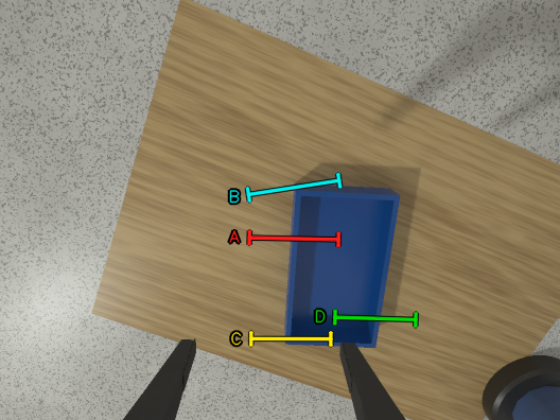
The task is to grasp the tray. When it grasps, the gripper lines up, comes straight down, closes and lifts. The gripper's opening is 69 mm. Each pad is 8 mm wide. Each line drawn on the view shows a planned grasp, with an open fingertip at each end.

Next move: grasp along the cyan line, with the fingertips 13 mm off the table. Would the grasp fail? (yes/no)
yes
